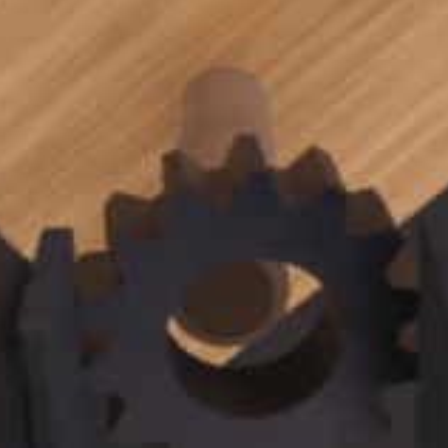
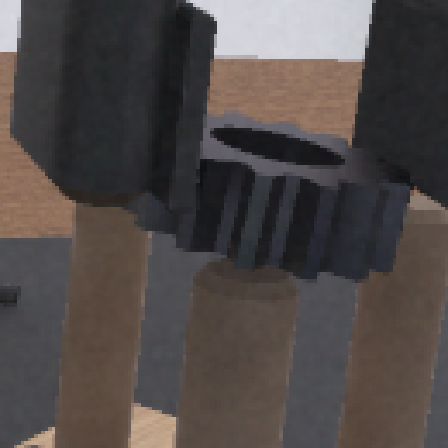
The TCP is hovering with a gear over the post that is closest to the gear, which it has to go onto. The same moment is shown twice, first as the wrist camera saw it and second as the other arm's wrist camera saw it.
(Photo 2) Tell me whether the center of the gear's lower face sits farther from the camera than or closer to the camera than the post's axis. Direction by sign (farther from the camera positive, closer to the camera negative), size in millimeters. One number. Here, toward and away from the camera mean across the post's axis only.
2
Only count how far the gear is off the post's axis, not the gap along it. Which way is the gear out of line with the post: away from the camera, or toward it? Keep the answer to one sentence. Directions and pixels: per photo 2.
It is out of line away from the camera.
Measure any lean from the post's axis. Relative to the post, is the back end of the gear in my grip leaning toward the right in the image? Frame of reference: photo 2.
Yes
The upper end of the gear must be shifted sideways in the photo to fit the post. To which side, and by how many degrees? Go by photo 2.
Left, 6°
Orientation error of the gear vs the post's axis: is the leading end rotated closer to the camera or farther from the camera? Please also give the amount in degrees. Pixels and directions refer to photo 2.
0°
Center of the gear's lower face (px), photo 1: (242, 293)
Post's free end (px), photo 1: (226, 295)
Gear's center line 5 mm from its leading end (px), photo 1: (250, 323)
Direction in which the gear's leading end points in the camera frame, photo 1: [-0.10, -0.39, 0.91]
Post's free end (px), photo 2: (247, 270)
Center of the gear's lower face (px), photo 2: (257, 232)
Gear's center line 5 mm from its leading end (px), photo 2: (270, 176)
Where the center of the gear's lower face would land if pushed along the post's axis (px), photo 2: (253, 265)
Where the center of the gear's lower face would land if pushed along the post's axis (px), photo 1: (241, 277)
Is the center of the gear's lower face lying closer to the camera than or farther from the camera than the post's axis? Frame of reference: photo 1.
Closer
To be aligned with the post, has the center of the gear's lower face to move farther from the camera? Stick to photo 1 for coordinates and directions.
Yes
